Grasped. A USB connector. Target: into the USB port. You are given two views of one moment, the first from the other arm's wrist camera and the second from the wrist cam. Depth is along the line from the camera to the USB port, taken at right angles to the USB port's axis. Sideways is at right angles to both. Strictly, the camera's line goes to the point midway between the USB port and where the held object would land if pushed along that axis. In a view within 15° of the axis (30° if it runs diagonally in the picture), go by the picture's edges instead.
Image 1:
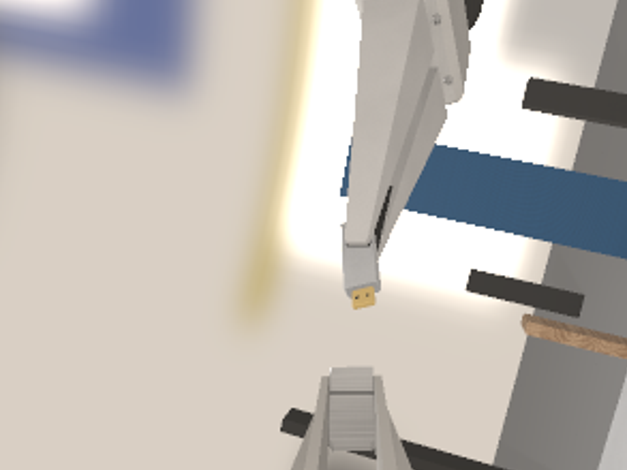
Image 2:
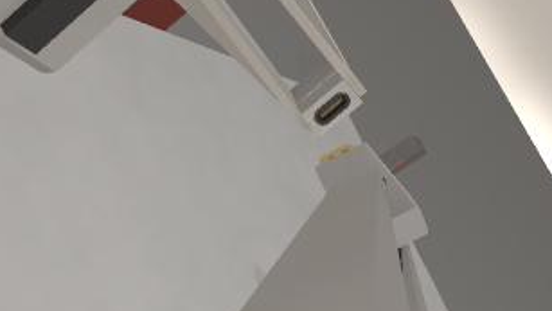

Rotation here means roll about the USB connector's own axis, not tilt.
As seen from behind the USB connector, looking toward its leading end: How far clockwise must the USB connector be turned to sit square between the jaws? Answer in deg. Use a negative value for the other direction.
0
